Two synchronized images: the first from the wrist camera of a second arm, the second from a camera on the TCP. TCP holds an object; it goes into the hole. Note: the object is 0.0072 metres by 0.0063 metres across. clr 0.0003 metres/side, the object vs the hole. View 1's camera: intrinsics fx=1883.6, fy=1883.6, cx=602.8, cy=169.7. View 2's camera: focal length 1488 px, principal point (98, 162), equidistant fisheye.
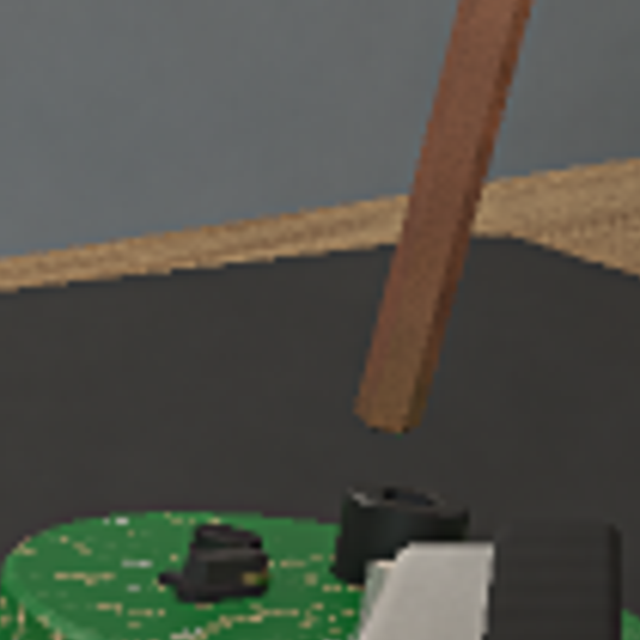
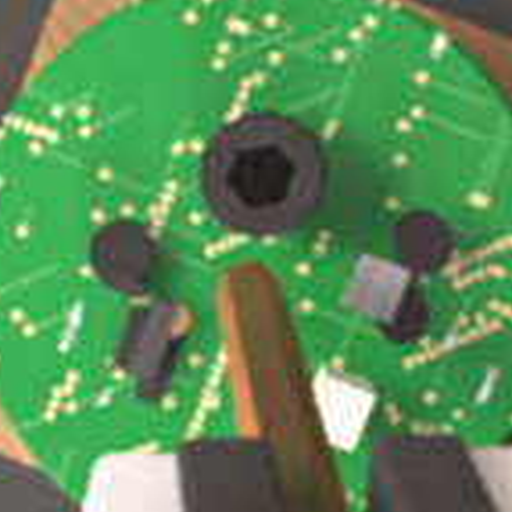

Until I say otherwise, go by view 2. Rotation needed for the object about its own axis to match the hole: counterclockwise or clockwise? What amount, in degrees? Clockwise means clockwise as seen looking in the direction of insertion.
clockwise, 7°
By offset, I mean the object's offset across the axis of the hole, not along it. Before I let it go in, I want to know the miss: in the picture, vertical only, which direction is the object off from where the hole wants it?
Down
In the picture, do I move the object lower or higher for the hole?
Move it higher in the picture.
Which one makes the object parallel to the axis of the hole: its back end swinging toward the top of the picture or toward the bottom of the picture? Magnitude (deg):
up, 12°
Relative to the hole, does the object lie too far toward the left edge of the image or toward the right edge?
It lies too far toward the left edge.
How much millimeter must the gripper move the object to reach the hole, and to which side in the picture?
1.1 mm to the right
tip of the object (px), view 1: (386, 421)
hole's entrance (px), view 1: (409, 497)
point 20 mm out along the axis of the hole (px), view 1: (442, 325)
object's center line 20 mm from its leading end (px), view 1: (431, 250)
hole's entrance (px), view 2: (262, 175)
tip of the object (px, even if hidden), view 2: (248, 288)
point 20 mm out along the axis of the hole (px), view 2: (257, 187)
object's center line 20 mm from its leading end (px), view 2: (266, 361)
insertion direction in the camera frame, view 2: [0.13, -0.05, 0.99]
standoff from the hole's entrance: 9.8 mm
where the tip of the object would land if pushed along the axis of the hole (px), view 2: (251, 276)
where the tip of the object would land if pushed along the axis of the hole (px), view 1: (369, 510)
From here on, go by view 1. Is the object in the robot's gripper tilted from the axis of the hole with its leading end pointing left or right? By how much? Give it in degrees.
left, 3°
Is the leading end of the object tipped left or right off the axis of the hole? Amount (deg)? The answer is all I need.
left, 3°
